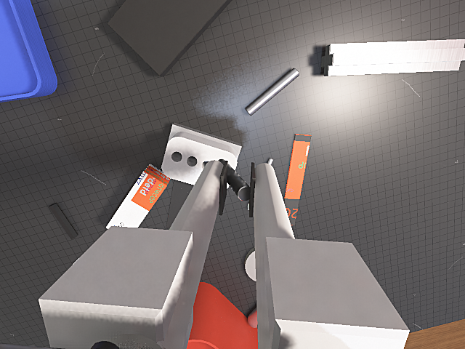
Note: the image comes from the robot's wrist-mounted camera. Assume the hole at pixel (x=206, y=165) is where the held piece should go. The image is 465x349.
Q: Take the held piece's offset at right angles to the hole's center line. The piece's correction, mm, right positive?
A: -11.2 mm

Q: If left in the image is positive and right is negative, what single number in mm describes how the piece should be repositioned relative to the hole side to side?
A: +11.2 mm

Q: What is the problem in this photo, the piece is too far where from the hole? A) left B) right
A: B

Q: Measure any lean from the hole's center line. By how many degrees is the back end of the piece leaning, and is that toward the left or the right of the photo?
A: 12°, toward the right.

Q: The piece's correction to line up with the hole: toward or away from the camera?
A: Away
